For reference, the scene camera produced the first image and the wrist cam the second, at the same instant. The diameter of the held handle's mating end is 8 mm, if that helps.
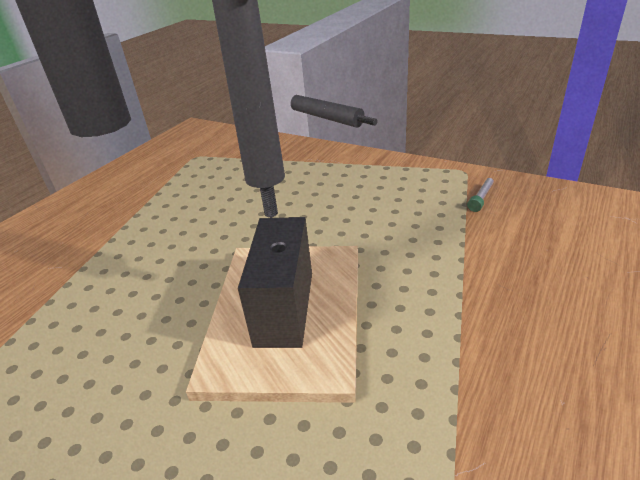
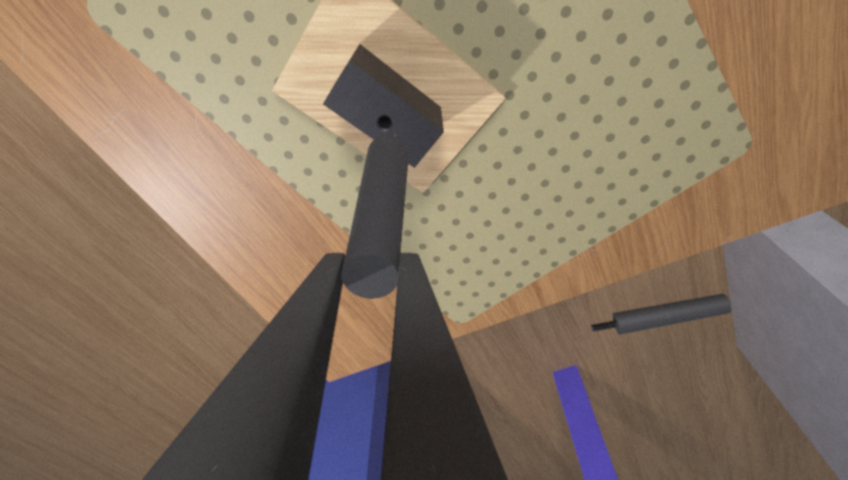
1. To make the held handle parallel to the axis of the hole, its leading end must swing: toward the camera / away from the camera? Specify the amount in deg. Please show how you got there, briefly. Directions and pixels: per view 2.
If it were straight, the held handle would be seen about 22° from end-on
It's seen about 22° from end-on
Its back end leans 22 - 22 = 0°
=> 0 deg
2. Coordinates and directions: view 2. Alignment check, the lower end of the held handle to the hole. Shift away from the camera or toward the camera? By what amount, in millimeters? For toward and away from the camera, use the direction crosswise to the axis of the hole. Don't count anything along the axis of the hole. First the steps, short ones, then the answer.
View 2: leading end at (390, 137), hole at (384, 123)
View 1: leading end at (271, 213), hole at (278, 247)
Let g be the gap along the axis, d the offset away from view 2's camera, and s the offset to the right in view 2
s ≈ 4.7 mm
In view 2 it looks 7.3 mm out along the axis: 0.35 g + 0.94 d - 0.02 s = 7.3
In view 1 it looks 19.6 mm out along the axis: 0.81 g + 0.12 d + 0.58 s = 19.6
Solving: g = 20.8 mm, d = 0.1 mm
=> 0.1 mm toward
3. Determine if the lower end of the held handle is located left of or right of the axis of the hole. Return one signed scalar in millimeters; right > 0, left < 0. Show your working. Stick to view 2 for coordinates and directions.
Leading end at (390, 137), hole at (384, 123)
Gap along the axis ≈ 20.9 mm
Pushed straight in, it lands at (392, 124)
Its miss has a component of 7.8 px right
Scale that way ≈ 1.67 px/mm
Offset = 7.8 / 1.67 = 4.7 mm
=> +4.7
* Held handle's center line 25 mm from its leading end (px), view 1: (264, 175)
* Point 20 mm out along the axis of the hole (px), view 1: (273, 219)
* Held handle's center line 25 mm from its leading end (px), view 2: (387, 156)
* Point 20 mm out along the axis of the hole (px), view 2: (382, 135)
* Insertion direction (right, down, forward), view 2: [0.00, -0.58, 0.81]
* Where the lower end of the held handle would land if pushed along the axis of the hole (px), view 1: (276, 243)
